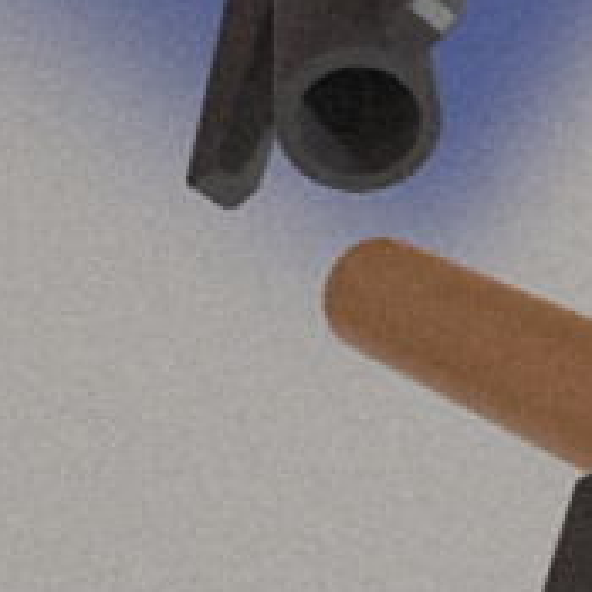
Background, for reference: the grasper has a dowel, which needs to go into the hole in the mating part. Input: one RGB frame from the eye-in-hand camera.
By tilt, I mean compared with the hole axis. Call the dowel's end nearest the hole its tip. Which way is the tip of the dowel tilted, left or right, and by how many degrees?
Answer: Left, 23 degrees
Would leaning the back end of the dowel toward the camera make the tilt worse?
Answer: Yes
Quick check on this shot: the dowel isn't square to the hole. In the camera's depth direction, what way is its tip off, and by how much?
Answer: Away from the camera, 18°
